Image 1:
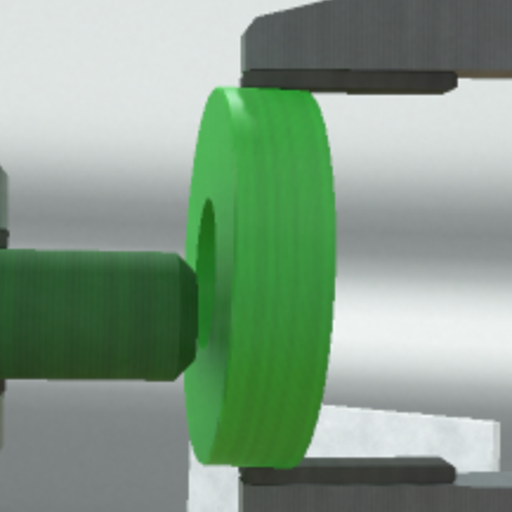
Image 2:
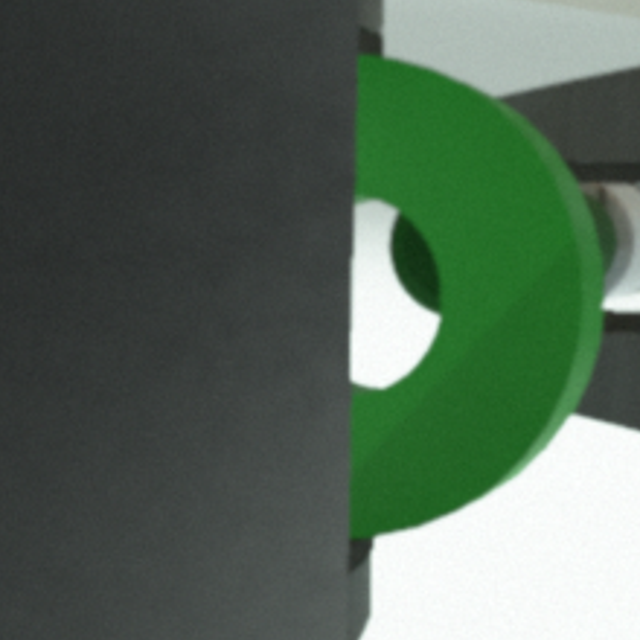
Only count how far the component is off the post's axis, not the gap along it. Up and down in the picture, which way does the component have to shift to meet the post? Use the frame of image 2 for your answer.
Up
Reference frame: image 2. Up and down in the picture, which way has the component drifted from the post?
Down
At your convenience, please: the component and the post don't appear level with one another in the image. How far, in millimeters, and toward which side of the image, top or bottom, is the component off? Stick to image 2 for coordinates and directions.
Toward the bottom, 3.5 mm
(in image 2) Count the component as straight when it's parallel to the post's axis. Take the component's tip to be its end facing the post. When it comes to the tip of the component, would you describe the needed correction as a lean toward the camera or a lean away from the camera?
Away
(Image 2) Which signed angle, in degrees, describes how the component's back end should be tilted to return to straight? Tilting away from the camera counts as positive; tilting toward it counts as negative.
-1.6°
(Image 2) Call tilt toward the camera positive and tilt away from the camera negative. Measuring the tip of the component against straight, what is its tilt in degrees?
+1.6°
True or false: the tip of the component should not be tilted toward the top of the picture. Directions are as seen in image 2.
False
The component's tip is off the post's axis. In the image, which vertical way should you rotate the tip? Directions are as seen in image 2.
Up
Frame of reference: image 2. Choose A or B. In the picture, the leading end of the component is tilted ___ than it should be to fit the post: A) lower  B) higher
A
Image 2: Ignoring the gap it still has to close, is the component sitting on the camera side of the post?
No
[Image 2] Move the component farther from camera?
No
